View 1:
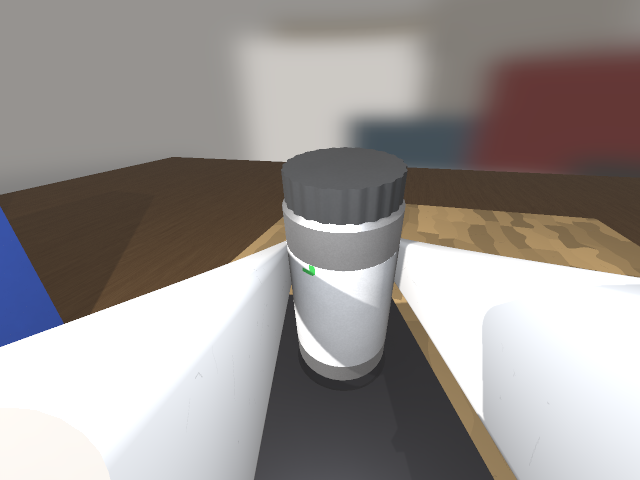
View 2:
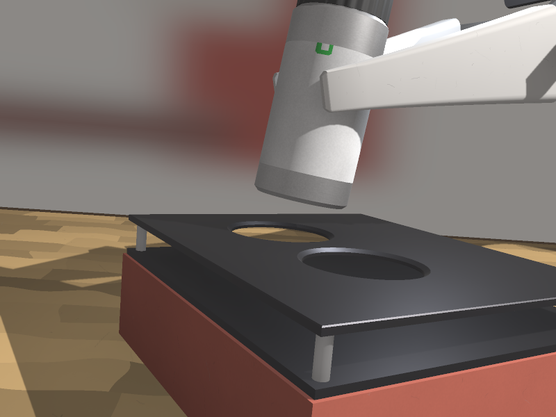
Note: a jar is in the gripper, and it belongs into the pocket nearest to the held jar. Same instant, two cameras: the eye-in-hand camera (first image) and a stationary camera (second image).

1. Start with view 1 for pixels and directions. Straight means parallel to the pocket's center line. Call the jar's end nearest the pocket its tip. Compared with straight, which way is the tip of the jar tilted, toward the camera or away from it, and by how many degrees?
Away from the camera, 8°
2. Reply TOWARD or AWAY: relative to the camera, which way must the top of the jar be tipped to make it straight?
AWAY
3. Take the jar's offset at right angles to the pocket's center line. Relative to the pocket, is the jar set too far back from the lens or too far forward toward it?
Too far forward toward the lens, 8.3 mm.
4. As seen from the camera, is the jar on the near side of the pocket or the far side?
near
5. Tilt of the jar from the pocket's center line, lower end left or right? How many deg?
0°
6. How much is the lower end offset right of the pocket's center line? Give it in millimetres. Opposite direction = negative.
-0.3
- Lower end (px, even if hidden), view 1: x=340, y=341
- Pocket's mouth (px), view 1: x=341, y=350
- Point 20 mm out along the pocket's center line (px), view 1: x=341, y=325
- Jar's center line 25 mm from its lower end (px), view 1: x=341, y=310
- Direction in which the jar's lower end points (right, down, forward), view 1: [0.03, 0.83, 0.56]
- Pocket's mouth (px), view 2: x=280, y=230
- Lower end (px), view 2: x=299, y=198
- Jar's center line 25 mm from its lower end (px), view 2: x=311, y=148
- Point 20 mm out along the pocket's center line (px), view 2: x=284, y=190
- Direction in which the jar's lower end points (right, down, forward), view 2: [-0.22, 0.97, 0.10]
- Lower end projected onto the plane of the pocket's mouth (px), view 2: x=296, y=231
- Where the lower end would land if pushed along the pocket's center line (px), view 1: x=340, y=362
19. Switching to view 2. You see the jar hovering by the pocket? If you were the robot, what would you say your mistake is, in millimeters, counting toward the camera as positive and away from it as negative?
-2.7 mm
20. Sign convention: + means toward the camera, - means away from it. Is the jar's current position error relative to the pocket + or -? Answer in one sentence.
The error is -.
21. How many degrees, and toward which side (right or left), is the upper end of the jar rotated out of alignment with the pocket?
8° to the right
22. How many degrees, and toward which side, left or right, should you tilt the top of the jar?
8 degrees, left
